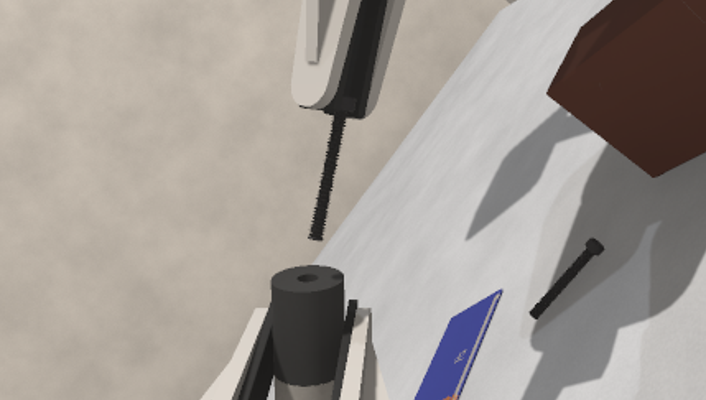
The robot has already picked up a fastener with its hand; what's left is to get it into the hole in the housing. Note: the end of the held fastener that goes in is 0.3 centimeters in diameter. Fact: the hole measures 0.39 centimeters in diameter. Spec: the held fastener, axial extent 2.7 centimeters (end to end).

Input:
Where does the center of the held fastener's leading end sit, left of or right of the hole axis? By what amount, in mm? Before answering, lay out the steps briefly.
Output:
Leading end at [315, 239], hole at [307, 278]
Gap along the axis ≈ 7.9 mm
Pushed straight in, it lands at [316, 281]
Its miss has a component of 8.4 px right
Scale that way ≈ 5.52 px/mm
Offset = 8.4 / 5.52 = 1.5 mm
So: Right, 1.5 mm
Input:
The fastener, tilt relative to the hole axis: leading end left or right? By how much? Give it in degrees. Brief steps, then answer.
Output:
Leading end at [315, 239]
20 mm back along its center line: [337, 131]
If it were straight, that would be at [312, 131]
The difference has a component of 25.1 px right
At about 5.6 px/mm, that's 25.1 / 5.6 = 4.5 mm
Its tail end leans asin(4.5 / 20) = 13° that way, so its leading end points left
So: Left, 13°
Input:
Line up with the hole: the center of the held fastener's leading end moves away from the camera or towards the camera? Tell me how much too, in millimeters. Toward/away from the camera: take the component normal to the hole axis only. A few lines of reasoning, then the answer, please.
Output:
Leading end at [315, 239], hole at [307, 278]
Gap along the axis ≈ 7.9 mm
Pushed straight in, it lands at [316, 281]
Its miss has a component of 3.6 px towards the camera
Scale that way ≈ 2.02 px/mm
Offset = 3.6 / 2.02 = 1.8 mm
So: Away, 1.8 mm
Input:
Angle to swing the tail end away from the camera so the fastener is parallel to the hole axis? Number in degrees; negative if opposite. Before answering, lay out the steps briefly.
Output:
If it were straight, the fastener would be seen about 72° from end-on
It's seen about 85° from end-on
Its tail end leans 85 - 72 = 13° away from the camera, so its leading end points towards the camera
So: -13
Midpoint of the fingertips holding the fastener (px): [330, 112]
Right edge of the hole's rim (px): [318, 277]
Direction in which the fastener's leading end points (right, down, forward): [-0.19, 0.98, -0.10]
